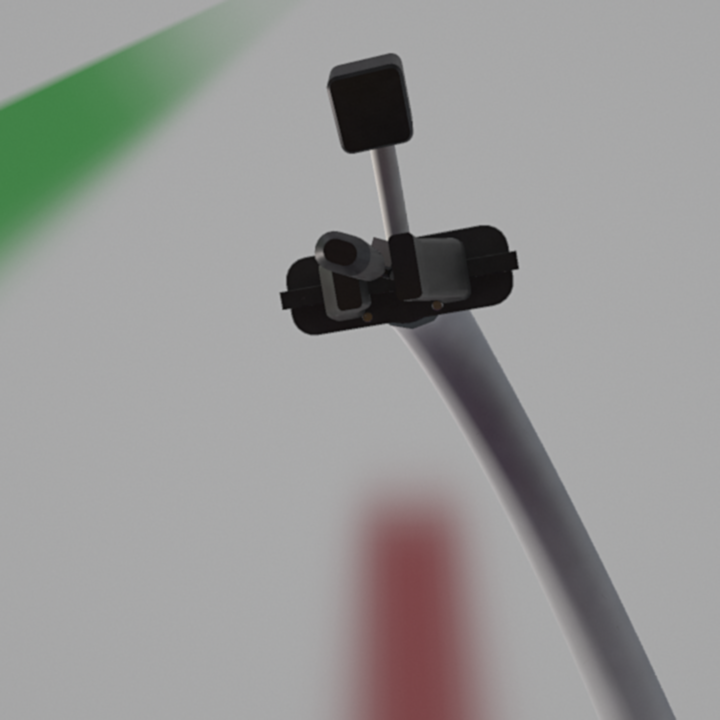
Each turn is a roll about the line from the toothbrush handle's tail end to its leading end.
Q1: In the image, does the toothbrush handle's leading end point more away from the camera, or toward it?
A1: Toward
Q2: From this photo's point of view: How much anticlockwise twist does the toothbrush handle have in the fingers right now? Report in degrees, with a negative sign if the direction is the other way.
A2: -26
